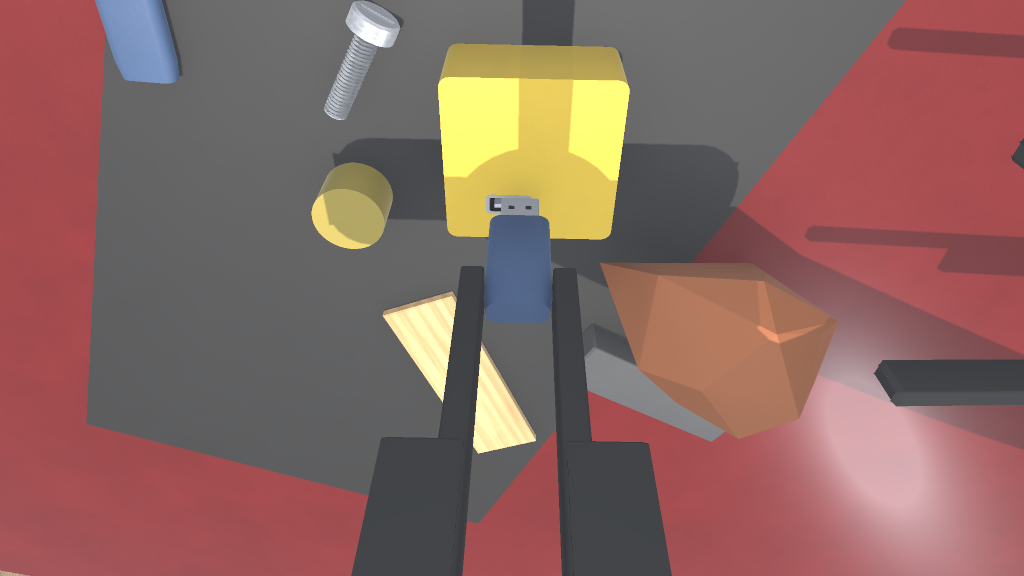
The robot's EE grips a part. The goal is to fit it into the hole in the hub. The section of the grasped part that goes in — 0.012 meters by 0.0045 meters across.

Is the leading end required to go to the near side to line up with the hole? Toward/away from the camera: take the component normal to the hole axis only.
no
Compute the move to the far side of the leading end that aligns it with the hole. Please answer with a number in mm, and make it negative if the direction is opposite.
1.3
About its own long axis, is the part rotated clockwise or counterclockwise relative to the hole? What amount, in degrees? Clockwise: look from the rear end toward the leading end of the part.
0 degrees
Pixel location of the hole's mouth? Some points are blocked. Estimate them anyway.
[508, 204]
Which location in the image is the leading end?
[520, 203]
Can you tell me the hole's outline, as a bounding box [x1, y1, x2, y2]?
[489, 197, 528, 211]
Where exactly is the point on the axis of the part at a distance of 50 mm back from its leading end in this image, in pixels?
[517, 306]
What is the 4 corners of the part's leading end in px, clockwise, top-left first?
[501, 197], [538, 198], [538, 209], [501, 209]
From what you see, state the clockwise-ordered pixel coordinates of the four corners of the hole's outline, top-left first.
[489, 197], [528, 198], [528, 211], [489, 211]
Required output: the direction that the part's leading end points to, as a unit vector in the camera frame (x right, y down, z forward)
[0.01, -0.65, 0.76]
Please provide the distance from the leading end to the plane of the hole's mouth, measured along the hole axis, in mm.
1.1 mm
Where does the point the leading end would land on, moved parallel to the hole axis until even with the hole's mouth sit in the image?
[520, 201]
